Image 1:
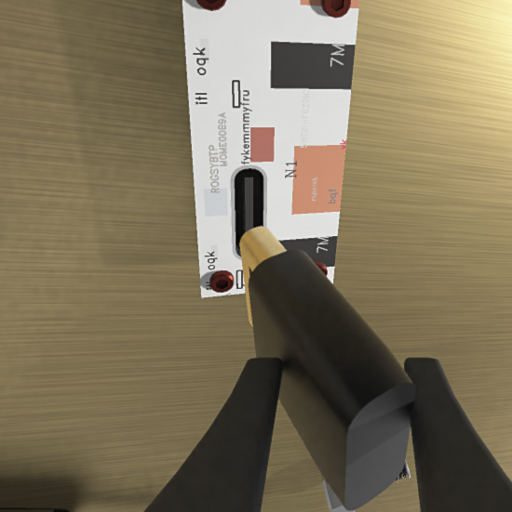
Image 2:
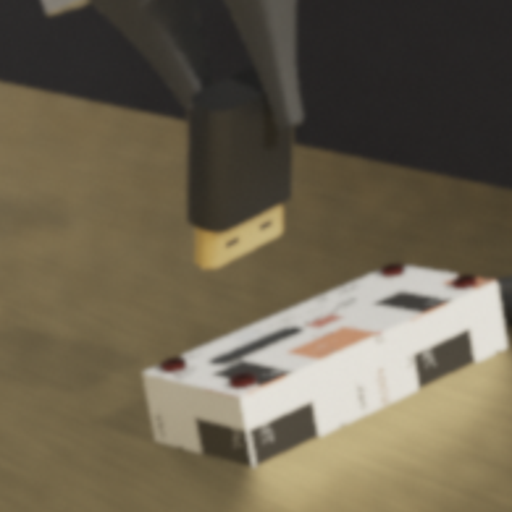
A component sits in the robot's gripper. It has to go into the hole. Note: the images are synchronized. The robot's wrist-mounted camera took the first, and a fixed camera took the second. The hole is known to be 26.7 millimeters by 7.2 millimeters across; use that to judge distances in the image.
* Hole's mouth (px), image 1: (249, 215)
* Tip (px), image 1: (259, 277)
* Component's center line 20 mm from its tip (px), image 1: (304, 343)
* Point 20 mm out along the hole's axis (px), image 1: (256, 262)
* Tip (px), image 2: (238, 246)
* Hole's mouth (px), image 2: (256, 345)
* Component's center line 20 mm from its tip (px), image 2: (240, 173)
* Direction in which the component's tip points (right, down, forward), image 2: [-0.01, 0.86, 0.50]
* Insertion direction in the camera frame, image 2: [0.17, 0.95, 0.26]
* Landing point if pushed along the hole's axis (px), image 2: (256, 345)
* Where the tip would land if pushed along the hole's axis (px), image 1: (249, 215)
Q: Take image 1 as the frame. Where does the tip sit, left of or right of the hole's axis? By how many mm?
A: 0.0 mm
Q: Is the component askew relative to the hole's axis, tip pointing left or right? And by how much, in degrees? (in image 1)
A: 18 degrees left
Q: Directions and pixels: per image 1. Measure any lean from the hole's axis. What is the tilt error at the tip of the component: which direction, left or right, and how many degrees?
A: Left, 18°
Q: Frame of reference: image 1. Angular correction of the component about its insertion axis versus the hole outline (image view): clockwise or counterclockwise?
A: clockwise
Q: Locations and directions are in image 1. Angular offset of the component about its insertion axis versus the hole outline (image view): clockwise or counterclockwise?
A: counterclockwise
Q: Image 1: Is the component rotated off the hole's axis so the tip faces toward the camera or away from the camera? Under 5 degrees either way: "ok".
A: ok
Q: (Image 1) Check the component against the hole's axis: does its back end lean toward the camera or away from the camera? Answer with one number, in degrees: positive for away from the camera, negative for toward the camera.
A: +4
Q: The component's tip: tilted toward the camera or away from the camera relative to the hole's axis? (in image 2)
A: Away
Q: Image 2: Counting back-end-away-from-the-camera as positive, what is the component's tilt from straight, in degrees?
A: -16 degrees
